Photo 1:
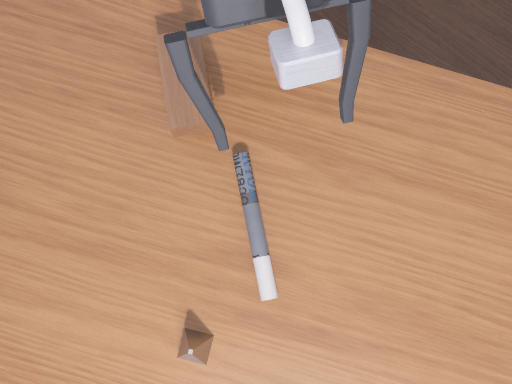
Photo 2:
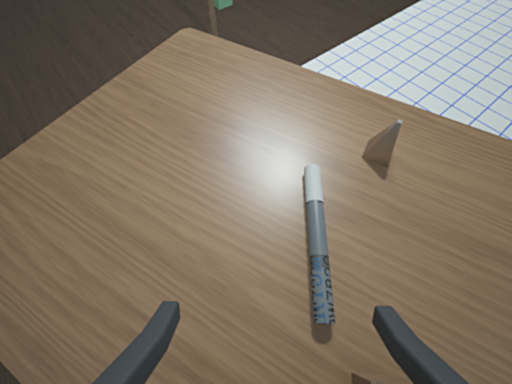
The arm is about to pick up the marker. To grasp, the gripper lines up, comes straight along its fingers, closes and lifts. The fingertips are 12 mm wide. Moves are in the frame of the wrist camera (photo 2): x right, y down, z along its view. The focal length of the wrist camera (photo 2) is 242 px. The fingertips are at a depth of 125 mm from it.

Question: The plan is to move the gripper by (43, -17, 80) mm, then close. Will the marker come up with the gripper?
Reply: Yes
